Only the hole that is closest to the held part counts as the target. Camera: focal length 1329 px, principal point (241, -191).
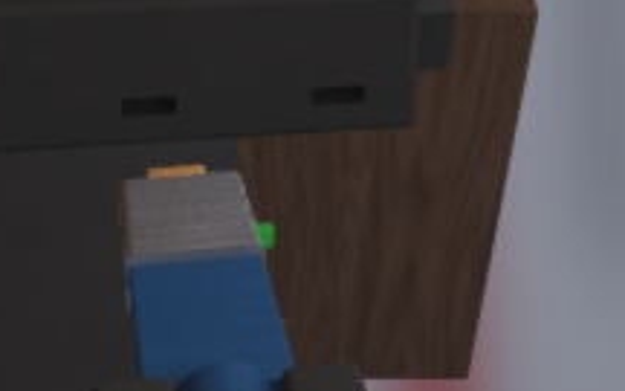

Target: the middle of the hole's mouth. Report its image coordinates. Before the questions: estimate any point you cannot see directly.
(148, 106)
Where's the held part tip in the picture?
(175, 175)
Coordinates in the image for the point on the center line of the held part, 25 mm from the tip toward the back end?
(193, 264)
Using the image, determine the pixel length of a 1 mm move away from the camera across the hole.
5.6
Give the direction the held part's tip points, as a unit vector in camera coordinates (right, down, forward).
[-0.14, -0.21, 0.97]
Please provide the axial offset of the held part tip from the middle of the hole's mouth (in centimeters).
1.85 cm
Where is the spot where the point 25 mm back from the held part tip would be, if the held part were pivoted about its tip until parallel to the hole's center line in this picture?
(187, 267)
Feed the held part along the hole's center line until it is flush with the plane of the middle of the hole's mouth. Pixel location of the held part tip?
(168, 119)
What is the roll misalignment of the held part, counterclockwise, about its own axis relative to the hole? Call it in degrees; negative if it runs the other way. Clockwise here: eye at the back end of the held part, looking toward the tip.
0
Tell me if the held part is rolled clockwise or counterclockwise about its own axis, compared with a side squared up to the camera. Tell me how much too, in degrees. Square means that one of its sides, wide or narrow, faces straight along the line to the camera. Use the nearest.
clockwise, 9°
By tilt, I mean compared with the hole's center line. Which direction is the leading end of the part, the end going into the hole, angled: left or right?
left
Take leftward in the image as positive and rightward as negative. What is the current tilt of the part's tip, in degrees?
2°
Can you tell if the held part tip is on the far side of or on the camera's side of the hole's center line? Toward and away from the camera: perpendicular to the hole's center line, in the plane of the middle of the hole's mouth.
far side
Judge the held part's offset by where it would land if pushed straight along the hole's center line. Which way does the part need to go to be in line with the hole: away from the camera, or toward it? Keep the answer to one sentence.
It needs to go toward the camera.
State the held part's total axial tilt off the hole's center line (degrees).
2°
